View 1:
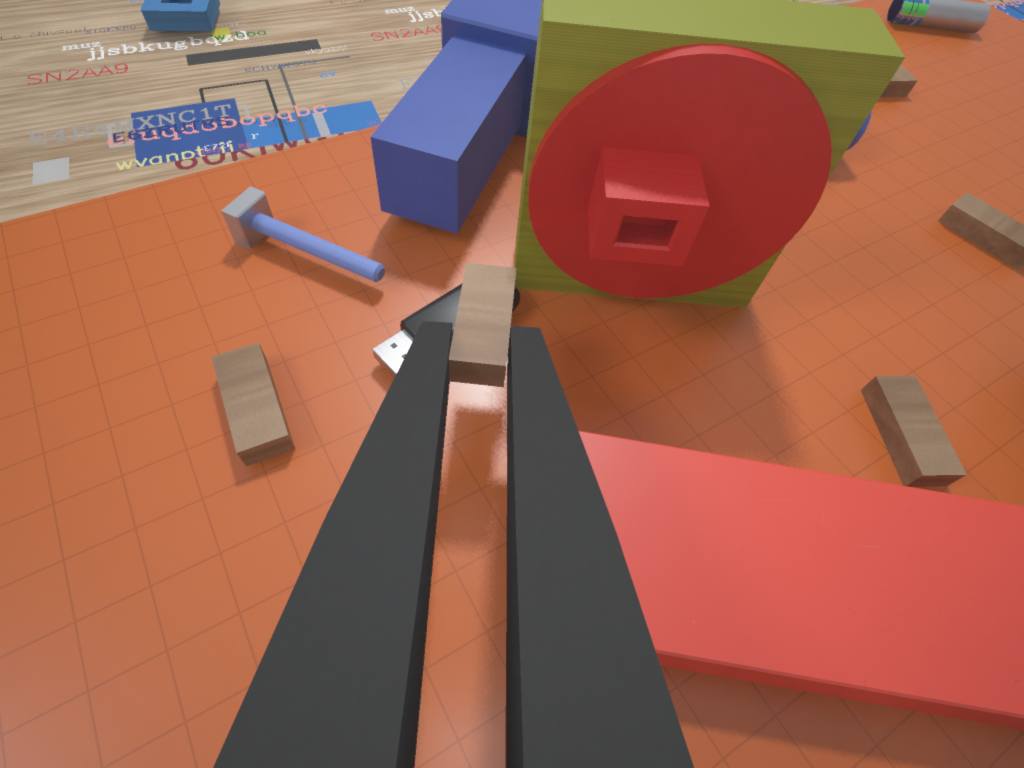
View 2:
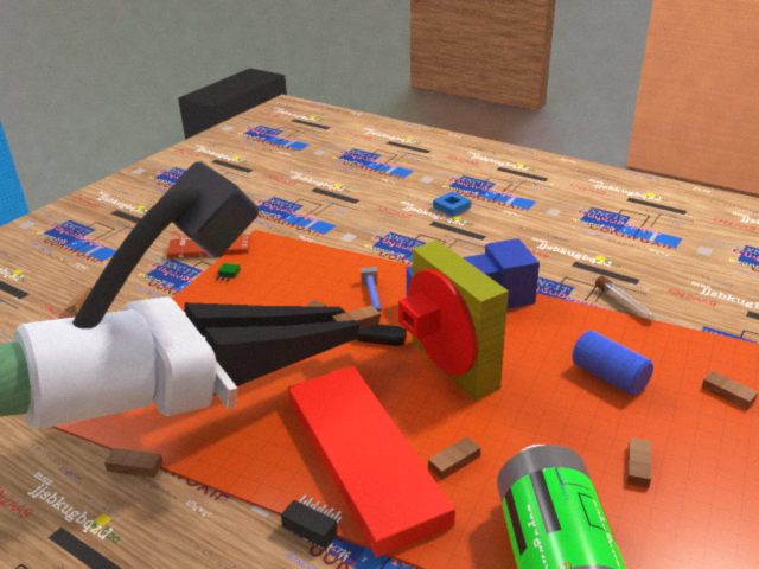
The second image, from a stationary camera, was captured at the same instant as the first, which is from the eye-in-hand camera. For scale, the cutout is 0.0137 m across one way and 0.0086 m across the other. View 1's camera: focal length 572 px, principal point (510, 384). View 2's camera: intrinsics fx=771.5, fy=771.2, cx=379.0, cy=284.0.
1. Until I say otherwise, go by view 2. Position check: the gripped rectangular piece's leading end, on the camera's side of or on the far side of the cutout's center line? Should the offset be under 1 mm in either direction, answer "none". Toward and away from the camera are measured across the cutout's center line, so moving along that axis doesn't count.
Far side
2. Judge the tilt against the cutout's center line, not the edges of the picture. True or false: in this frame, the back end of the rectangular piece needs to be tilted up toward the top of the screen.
False
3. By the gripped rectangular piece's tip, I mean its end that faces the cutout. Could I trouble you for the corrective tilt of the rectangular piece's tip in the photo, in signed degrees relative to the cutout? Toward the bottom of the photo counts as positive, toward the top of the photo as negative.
-4°
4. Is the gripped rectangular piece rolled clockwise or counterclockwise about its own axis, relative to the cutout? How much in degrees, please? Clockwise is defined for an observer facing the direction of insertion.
0°
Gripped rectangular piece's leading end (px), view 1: (490, 276)
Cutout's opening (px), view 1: (646, 233)
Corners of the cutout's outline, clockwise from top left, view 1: (623, 217), (678, 222), (667, 248), (615, 244)
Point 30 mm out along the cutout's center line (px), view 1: (658, 325)
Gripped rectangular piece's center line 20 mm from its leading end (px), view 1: (482, 331)
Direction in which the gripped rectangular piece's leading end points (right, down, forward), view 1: [0.08, -0.79, 0.61]
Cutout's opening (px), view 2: (407, 320)
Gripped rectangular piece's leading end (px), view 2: (376, 314)
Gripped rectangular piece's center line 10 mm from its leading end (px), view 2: (364, 317)
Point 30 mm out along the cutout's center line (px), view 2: (372, 333)
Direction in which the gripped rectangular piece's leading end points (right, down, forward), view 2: [0.87, -0.23, 0.43]
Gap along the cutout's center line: 3.9 mm
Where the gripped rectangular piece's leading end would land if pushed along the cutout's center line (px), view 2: (380, 312)
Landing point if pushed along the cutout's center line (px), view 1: (491, 266)
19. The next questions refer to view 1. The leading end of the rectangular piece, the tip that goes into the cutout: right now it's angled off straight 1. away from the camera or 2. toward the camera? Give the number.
1
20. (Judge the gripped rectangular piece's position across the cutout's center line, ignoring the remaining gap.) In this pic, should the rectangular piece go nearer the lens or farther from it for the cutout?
Nearer
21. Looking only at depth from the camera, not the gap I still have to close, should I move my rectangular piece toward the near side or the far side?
Toward the near side.
